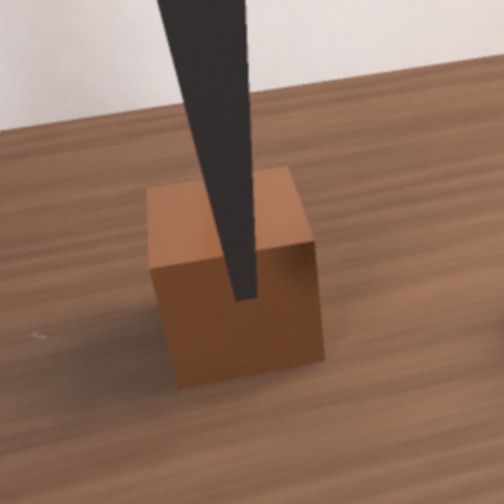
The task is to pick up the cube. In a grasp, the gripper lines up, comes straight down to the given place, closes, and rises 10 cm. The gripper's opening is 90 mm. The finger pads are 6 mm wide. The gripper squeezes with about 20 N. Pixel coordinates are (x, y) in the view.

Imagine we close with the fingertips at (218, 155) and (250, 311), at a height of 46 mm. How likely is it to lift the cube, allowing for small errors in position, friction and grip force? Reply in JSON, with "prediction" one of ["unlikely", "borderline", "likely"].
{"prediction": "borderline"}
